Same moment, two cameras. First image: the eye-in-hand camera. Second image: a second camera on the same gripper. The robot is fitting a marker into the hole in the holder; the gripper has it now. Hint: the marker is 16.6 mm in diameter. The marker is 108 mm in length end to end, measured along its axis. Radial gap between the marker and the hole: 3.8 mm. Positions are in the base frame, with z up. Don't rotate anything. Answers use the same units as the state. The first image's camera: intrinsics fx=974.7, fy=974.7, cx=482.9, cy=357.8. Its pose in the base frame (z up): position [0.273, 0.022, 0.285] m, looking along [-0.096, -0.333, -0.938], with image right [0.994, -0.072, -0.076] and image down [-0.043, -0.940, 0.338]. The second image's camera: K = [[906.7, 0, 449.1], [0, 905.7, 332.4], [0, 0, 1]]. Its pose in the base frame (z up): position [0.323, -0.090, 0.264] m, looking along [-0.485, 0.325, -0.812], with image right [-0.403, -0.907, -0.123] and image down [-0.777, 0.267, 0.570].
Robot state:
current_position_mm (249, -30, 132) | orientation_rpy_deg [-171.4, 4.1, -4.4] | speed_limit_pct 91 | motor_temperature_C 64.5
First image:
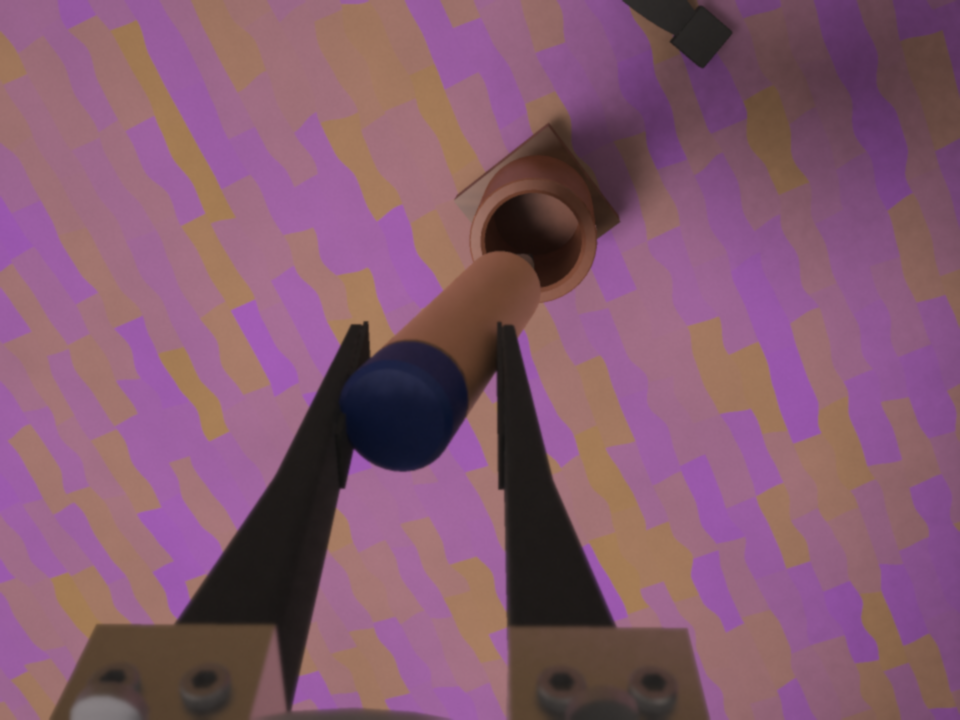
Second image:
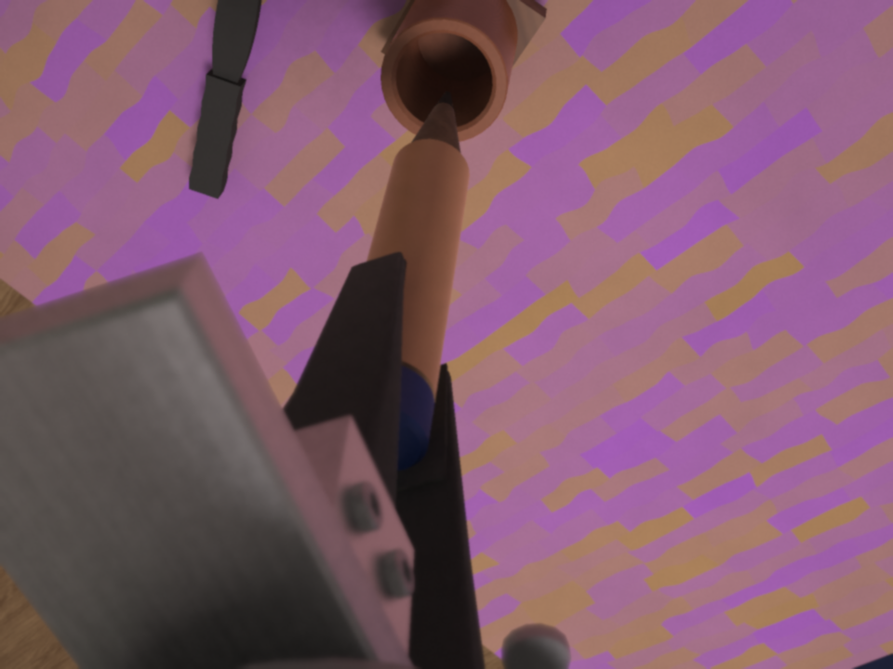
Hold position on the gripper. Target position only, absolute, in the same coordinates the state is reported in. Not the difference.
(249, -30, 132)
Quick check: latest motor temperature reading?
64.5 C
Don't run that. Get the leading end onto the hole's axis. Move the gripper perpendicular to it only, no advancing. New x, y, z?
(250, -28, 132)
